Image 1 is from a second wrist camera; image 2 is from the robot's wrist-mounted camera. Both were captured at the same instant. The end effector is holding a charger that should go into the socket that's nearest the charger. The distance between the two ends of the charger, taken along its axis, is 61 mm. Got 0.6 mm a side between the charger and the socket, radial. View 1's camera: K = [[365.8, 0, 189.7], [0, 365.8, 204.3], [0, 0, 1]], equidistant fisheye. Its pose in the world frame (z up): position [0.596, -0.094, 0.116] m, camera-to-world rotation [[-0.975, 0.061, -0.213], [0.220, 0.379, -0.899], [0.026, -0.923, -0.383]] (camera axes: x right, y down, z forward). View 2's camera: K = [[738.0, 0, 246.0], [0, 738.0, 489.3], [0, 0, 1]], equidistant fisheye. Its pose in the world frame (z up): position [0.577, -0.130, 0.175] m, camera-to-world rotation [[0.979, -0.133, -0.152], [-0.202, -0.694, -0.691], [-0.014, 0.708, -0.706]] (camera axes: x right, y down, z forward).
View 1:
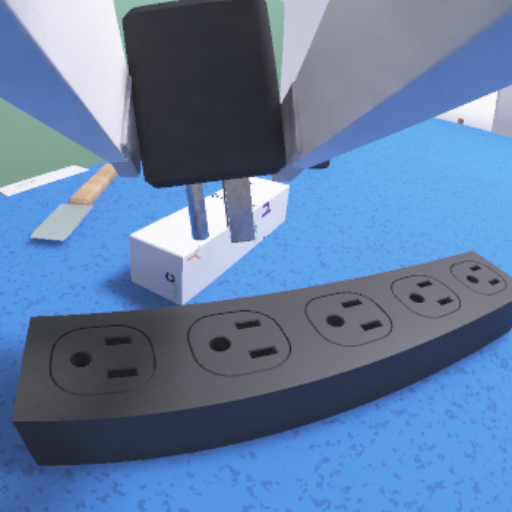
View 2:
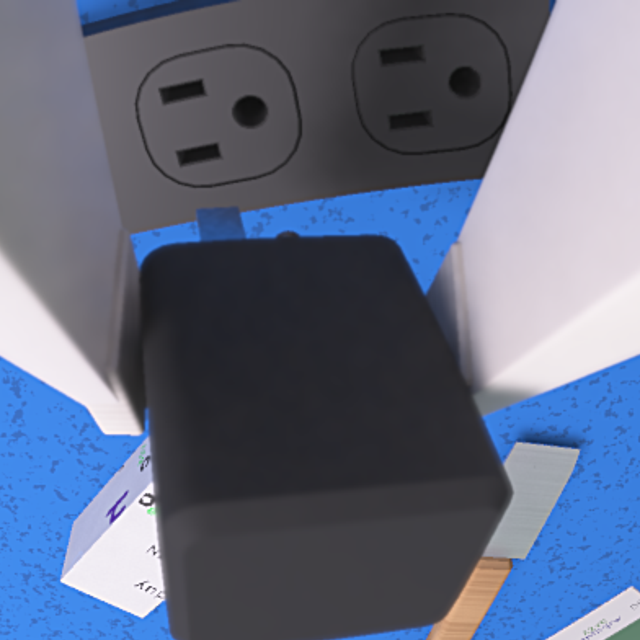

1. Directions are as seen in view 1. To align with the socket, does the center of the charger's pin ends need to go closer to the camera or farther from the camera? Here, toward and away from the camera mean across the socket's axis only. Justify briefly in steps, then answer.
View 1: leading end at [221, 235], socket at [238, 340]
View 2: leading end at [249, 243], socket at [218, 117]
Let g be the gap along the axis, d the offset away from view 1's camera, and s the offset to the right in view 1
s ≈ -7.9 mm
In view 1 it looks 27.8 mm out along the axis: 0.73 g + 0.68 d + 0.03 s = 27.8
In view 2 it looks 18.7 mm out along the axis: 0.28 g + 0.96 d = 18.7
Solving: g = 27.8 mm, d = 11.4 mm
Final answer: closer
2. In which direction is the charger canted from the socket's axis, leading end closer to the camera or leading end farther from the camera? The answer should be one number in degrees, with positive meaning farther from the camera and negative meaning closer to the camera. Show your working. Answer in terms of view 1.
If it were straight, the charger would be seen about 63° from end-on
It's seen about 70° from end-on
Its back end leans 70 - 63 = 7° farther from the camera, so its leading end points closer to the camera
Final answer: -7
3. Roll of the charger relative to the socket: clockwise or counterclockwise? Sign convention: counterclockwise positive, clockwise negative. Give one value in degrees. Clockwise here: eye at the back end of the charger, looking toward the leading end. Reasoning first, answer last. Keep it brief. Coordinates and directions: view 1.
Across its leading end, its midline runs from [192, 239] to [250, 232]
Matched to the socket, that would run from [193, 241] to [249, 230]
So it's rolled about 13° clockwise
Final answer: -13
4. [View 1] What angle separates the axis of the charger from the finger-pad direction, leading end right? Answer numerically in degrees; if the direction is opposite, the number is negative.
9
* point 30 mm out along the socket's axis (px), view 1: [250, 251]
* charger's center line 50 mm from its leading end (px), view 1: [198, 52]
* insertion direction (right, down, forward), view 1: [-0.03, 0.92, 0.38]
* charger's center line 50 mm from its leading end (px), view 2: [314, 502]
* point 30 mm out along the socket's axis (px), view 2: [209, 174]
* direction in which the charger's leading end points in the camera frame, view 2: [-0.14, -0.80, 0.59]
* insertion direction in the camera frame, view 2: [0.01, -0.71, 0.71]
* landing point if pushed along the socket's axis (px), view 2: [251, 179]
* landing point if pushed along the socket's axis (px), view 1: [215, 313]
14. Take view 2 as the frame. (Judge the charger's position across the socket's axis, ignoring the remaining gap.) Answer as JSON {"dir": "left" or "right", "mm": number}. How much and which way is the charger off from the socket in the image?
{"dir": "right", "mm": 6.9}
